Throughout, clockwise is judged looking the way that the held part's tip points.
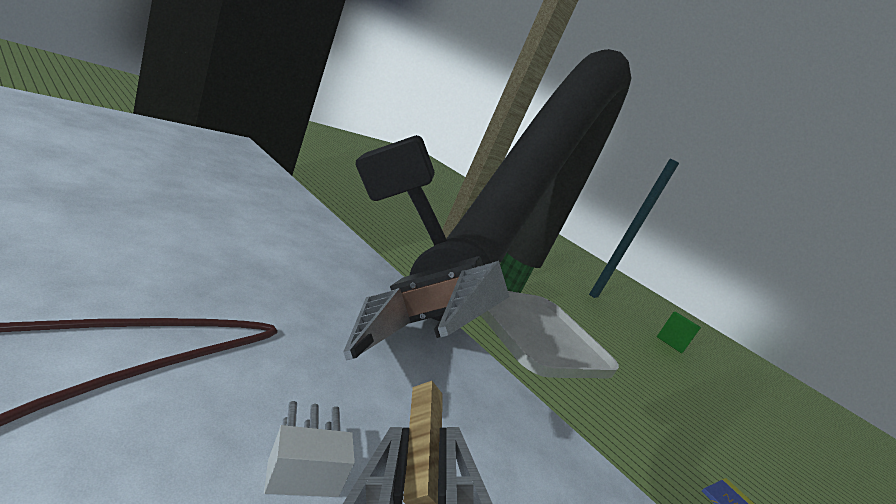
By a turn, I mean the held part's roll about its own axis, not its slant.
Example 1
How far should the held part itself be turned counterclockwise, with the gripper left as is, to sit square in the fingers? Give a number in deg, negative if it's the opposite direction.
-27
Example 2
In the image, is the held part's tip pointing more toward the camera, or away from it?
away
